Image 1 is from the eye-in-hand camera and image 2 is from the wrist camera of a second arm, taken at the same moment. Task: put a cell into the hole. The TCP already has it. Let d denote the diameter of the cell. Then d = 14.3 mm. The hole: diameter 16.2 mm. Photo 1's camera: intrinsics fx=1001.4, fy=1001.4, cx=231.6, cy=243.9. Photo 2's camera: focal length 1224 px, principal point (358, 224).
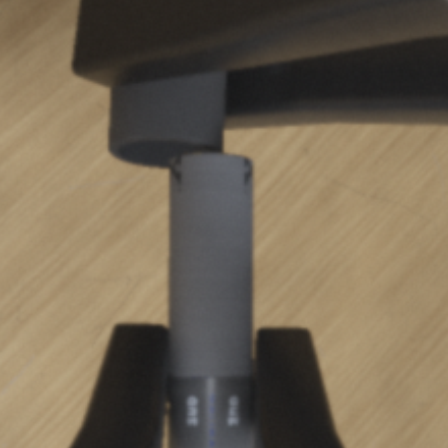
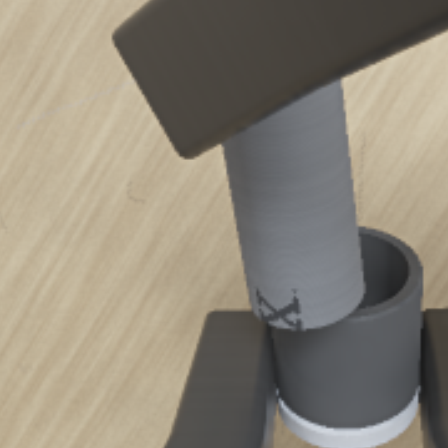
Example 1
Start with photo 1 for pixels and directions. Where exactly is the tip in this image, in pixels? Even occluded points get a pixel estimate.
(211, 159)

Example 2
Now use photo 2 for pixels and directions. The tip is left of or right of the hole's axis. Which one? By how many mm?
Left, 5.0 mm

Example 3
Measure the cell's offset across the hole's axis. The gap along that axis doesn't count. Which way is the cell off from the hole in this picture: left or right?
left

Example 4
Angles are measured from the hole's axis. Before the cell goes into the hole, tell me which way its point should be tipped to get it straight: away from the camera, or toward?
Away

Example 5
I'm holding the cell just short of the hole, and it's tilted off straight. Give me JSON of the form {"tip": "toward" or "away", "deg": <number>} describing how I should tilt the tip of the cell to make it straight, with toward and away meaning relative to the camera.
{"tip": "away", "deg": 3}

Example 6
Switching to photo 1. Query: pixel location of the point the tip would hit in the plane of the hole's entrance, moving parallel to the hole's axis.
(211, 155)

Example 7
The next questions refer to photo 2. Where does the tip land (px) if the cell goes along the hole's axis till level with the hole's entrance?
(307, 300)

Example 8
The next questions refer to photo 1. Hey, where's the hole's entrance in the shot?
(165, 154)

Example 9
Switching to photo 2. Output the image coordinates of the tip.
(307, 295)

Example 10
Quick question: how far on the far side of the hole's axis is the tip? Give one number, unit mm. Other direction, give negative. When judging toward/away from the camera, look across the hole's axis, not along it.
-6.0

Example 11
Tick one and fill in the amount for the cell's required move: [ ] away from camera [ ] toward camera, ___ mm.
Away from camera, 6.0 mm

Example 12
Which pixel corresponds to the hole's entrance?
(346, 269)

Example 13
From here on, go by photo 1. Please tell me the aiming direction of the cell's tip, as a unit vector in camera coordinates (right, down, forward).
[0.00, -1.00, 0.10]

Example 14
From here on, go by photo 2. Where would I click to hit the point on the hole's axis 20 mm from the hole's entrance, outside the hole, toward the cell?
(345, 136)

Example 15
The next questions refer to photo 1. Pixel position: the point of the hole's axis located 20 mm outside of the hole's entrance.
(161, 270)

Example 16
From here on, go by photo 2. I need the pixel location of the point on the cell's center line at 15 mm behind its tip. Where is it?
(292, 193)
